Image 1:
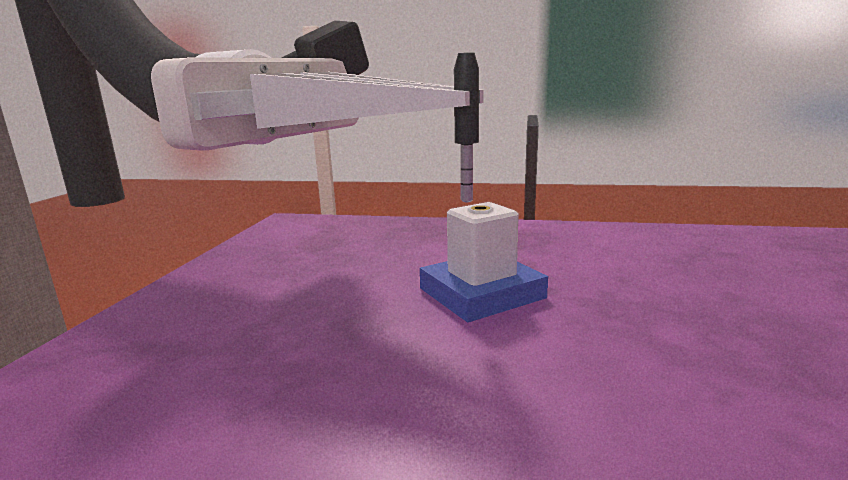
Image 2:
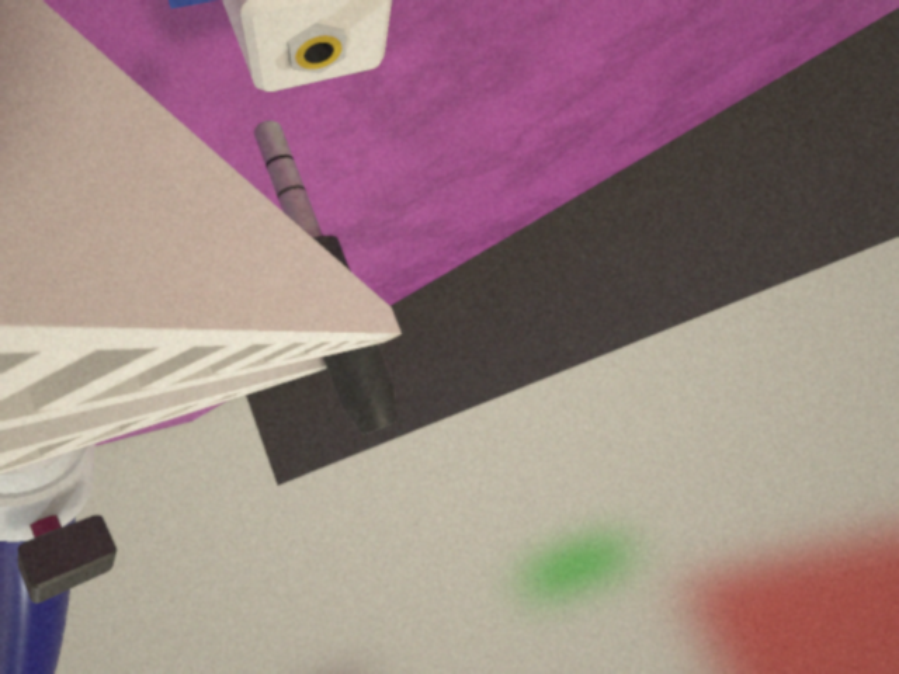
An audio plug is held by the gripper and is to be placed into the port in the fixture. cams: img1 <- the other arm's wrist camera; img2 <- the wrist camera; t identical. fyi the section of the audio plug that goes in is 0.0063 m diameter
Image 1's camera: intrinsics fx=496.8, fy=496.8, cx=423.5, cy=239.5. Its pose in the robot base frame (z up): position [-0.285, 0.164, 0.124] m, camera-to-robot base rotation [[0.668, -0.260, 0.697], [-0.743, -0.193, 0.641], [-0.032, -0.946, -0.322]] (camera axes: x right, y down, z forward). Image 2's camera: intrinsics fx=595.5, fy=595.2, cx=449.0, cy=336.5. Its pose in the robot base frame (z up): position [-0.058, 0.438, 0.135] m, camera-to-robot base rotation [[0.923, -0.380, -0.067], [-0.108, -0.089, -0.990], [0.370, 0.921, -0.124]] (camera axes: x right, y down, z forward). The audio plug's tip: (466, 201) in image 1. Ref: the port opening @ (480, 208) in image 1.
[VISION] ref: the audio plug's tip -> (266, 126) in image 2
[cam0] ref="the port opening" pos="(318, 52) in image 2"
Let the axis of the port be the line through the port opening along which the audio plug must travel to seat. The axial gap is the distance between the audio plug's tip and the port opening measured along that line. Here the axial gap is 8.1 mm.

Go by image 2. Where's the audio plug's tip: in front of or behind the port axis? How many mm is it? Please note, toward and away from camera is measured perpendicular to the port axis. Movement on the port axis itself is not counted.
behind, 6.8 mm
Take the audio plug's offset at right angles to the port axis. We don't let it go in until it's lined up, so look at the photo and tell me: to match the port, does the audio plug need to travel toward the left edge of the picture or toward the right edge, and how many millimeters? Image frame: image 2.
Toward the right edge, 16.6 mm
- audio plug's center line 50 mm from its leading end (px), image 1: (466, 100)
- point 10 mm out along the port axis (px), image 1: (480, 190)
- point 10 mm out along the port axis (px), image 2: (335, 93)
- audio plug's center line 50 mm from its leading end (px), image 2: (344, 332)
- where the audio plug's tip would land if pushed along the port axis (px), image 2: (254, 94)
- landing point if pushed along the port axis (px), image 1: (466, 216)
